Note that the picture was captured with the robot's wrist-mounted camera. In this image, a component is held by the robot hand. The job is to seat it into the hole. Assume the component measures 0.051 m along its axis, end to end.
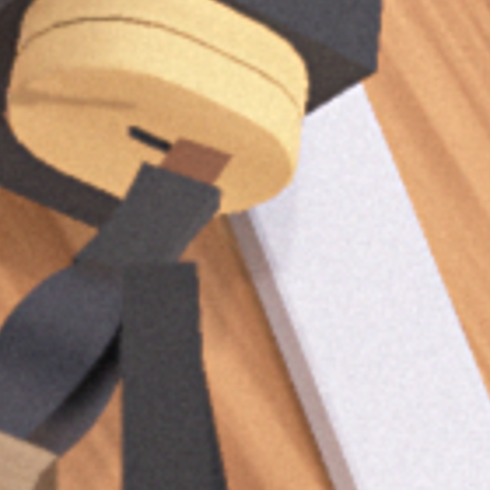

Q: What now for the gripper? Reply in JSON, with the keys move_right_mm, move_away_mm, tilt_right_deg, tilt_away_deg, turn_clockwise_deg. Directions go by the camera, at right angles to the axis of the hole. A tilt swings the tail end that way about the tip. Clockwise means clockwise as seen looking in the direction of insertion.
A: {"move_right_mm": -4.2, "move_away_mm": 7.2, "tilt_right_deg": 19, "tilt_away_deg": 16, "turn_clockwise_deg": 36}
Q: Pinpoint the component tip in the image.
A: (205, 150)
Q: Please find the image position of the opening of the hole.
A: (154, 141)
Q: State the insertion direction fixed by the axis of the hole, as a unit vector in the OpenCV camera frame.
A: [0.14, -0.85, 0.51]
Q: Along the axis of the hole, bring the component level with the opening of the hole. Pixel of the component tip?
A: (212, 103)
